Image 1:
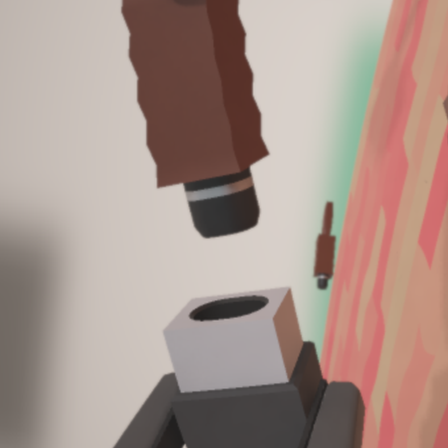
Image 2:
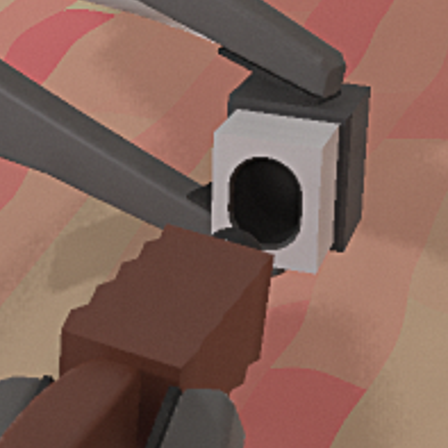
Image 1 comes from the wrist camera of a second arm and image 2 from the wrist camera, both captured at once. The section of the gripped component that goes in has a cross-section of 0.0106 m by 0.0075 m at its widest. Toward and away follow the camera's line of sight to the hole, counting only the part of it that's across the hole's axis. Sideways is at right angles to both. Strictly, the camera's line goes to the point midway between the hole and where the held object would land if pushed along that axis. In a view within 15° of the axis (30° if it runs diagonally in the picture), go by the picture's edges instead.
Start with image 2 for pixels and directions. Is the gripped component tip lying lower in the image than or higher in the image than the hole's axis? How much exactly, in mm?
3.0 mm lower

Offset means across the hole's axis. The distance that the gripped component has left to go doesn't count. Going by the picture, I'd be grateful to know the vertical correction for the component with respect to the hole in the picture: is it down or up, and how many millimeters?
Up, 3.0 mm

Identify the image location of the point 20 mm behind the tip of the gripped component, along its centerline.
(178, 332)

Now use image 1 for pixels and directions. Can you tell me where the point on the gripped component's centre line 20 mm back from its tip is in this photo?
(198, 94)

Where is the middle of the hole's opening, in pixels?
(228, 307)

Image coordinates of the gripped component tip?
(229, 230)

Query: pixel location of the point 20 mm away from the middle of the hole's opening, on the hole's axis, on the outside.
(200, 177)

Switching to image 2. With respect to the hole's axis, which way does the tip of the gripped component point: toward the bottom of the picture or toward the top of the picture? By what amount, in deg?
3 degrees down

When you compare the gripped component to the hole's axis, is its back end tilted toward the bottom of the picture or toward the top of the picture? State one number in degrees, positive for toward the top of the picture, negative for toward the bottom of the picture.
3

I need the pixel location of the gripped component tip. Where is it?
(237, 263)

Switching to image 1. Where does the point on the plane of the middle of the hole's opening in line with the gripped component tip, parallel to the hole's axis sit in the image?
(246, 305)

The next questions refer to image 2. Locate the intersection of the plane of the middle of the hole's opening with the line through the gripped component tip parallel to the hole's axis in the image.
(263, 225)

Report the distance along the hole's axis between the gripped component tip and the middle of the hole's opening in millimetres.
11.8 mm

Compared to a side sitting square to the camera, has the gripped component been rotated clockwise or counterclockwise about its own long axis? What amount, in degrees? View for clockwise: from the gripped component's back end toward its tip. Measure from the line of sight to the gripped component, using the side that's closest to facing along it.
29 degrees counterclockwise

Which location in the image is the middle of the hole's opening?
(264, 204)

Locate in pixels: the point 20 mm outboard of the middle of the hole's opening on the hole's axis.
(217, 270)

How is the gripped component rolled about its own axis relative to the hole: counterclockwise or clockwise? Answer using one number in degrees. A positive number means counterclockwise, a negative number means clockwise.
-6

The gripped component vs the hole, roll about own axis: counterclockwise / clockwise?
clockwise

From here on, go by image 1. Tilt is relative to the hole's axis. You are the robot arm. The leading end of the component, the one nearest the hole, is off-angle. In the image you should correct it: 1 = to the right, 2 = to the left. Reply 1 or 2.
2

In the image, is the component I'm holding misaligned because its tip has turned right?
Yes
